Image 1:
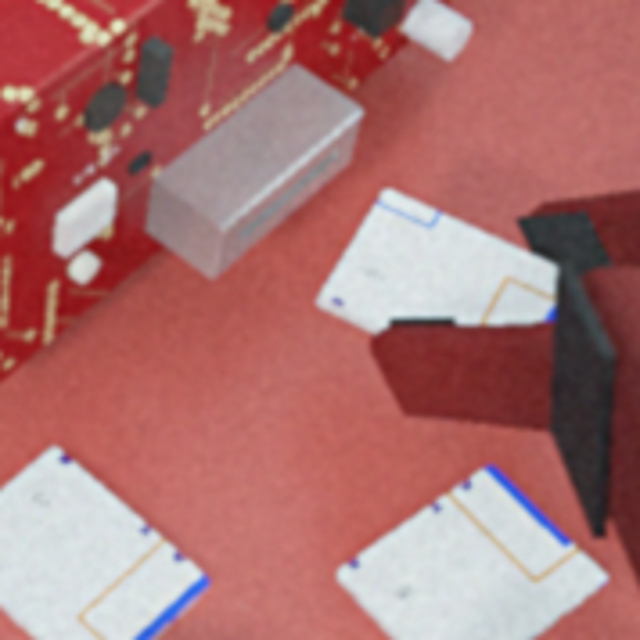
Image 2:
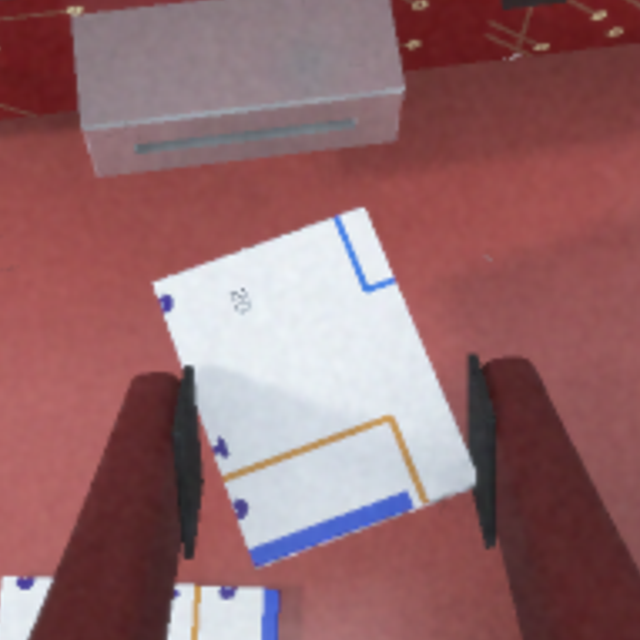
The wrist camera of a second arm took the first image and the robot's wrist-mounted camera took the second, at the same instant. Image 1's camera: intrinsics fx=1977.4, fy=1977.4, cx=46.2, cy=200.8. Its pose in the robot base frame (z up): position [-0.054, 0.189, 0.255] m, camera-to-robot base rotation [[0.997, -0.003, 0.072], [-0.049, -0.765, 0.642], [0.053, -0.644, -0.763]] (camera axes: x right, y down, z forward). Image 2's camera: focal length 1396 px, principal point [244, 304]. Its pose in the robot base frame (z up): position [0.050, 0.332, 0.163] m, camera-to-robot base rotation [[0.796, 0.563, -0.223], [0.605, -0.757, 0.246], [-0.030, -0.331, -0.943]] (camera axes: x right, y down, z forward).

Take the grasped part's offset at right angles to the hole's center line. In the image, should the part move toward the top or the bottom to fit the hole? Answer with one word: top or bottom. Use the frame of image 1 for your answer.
top
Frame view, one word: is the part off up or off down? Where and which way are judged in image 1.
down
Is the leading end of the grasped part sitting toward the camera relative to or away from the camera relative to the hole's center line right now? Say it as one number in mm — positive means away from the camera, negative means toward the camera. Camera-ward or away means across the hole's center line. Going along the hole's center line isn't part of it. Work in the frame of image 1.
1
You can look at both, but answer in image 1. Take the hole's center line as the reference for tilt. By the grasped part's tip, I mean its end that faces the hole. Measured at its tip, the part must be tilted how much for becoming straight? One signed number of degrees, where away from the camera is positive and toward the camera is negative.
+8°
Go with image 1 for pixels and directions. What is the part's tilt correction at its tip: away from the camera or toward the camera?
The tip needs 8° away from the camera.
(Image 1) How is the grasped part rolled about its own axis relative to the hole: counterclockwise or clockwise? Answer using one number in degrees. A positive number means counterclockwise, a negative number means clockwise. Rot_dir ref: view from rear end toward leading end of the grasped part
2
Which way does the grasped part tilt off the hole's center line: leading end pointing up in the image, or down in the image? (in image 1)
down
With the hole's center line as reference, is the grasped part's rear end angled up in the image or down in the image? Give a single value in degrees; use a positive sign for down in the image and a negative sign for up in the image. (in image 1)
-10
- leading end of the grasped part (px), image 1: [352, 245]
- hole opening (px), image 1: [289, 194]
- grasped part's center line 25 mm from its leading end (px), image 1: [504, 317]
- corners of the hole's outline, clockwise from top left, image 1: [240, 232], [339, 148], [336, 158], [238, 242]
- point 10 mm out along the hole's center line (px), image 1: [340, 230]
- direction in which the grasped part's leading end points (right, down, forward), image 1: [-0.86, -0.42, 0.29]
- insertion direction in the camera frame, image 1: [-0.73, -0.55, 0.41]
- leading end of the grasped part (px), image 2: [258, 247]
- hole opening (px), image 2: [245, 136]
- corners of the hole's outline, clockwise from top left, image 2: [133, 144], [356, 118], [355, 128], [135, 154]
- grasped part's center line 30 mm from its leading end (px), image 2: [360, 508]
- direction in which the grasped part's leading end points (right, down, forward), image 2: [-0.34, -0.89, 0.32]
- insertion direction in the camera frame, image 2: [-0.12, -0.94, 0.33]
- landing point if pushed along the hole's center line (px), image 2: [245, 142]
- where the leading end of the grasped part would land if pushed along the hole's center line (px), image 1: [288, 200]
